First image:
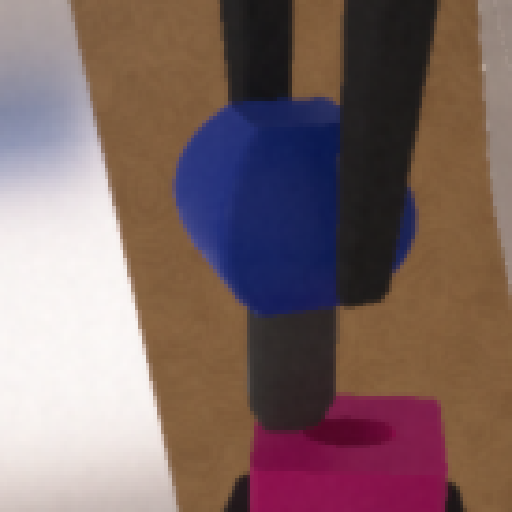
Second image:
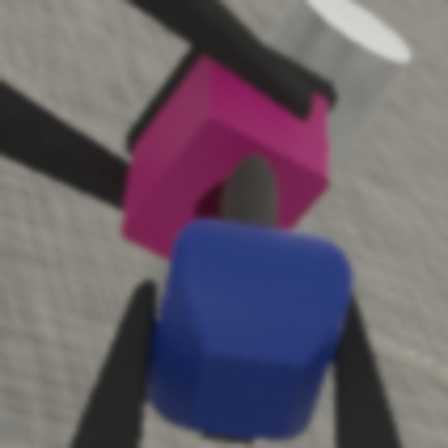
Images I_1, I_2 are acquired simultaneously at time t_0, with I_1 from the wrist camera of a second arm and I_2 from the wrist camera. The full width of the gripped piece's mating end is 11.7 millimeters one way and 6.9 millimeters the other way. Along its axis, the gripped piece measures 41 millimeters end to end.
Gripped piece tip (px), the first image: x=292, y=421
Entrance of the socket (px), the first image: x=349, y=431
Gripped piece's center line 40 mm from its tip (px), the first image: x=294, y=116
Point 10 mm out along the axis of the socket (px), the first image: x=352, y=364
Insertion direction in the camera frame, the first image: [-0.07, 0.87, 0.48]
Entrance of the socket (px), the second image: x=224, y=209
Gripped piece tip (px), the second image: x=249, y=178
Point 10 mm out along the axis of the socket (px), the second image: x=220, y=256
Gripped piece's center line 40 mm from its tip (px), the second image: x=245, y=395
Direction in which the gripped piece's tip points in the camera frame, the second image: [-0.06, -0.60, 0.80]
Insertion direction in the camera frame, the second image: [-0.04, -0.60, 0.80]
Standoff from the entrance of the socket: 1.6 mm
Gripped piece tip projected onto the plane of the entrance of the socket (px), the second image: x=250, y=171
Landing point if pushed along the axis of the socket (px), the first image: x=292, y=432
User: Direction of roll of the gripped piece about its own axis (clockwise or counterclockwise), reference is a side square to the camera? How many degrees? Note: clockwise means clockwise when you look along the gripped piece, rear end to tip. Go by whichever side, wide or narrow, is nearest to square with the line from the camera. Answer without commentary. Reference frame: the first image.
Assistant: Counterclockwise, 20°
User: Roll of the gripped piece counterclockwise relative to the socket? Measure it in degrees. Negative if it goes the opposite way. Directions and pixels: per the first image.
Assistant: 22
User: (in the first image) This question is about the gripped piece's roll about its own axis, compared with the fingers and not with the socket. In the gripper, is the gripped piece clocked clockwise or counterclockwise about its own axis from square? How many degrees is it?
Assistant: Clockwise, 9°
